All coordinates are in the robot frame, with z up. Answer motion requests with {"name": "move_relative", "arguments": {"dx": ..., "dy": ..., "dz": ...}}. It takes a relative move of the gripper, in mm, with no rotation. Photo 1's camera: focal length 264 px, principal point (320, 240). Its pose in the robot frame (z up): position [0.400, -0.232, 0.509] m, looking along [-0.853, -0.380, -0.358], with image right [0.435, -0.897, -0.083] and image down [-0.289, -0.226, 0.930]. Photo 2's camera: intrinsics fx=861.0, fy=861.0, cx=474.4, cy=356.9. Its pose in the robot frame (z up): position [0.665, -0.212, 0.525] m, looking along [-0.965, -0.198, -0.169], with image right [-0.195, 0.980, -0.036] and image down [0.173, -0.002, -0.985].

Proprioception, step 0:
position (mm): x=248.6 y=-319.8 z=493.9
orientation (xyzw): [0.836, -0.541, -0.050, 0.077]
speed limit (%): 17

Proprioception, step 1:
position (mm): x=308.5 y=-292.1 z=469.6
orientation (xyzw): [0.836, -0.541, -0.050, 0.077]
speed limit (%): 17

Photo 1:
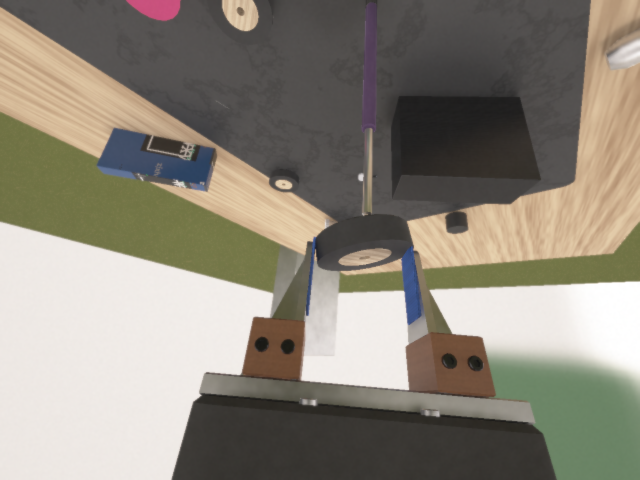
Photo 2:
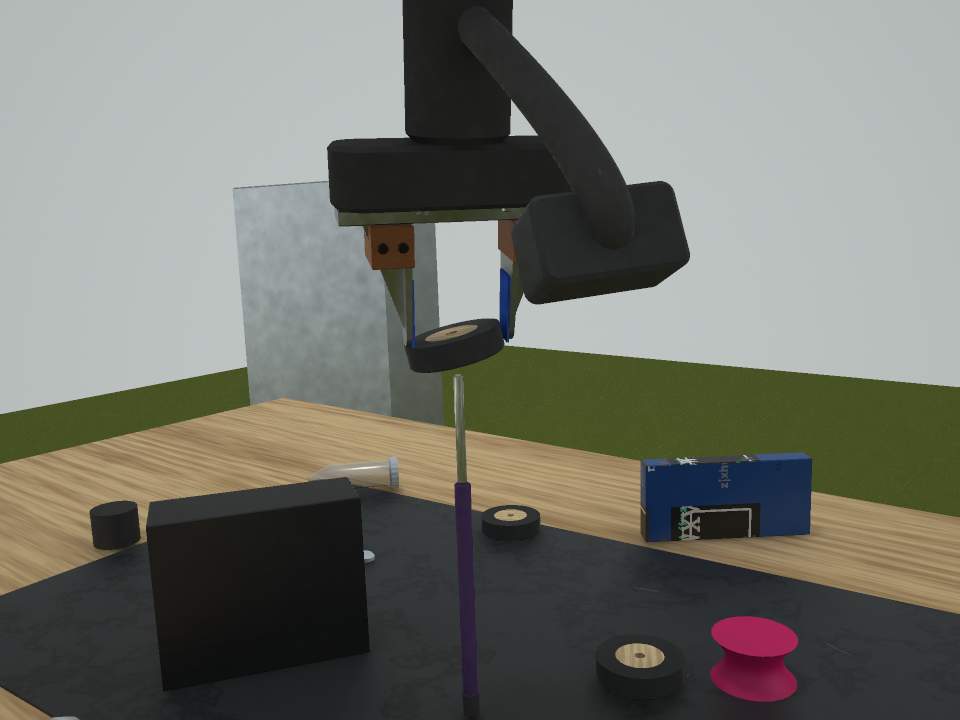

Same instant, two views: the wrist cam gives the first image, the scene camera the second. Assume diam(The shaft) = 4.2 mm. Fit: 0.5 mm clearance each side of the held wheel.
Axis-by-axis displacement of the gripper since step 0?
x=59.9 y=27.7 z=-24.3

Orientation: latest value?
[0.836, -0.541, -0.050, 0.077]
